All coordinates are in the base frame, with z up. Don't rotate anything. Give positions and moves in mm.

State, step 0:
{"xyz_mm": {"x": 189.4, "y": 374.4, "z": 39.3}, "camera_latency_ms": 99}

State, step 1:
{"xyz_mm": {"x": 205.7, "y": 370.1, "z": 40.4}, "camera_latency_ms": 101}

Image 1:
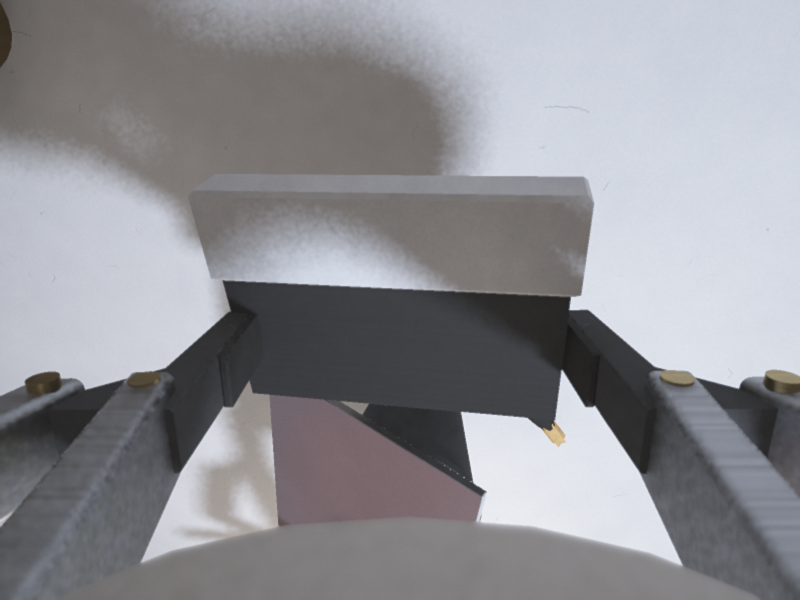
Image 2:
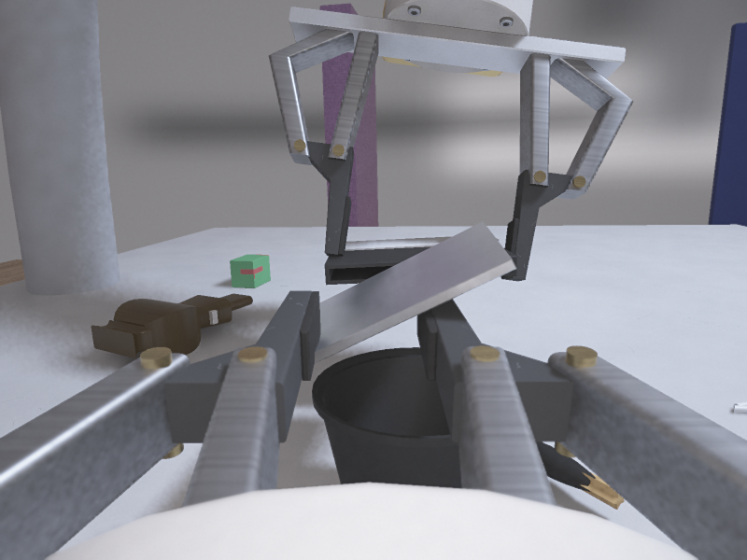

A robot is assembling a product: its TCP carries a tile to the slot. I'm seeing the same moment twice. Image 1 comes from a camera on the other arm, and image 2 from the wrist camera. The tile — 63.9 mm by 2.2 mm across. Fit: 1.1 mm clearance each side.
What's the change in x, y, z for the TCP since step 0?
{"x": 16.3, "y": -4.3, "z": 1.1}

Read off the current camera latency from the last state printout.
101 ms

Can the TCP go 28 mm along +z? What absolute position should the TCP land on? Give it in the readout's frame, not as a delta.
{"x": 205.7, "y": 370.1, "z": 68.4}
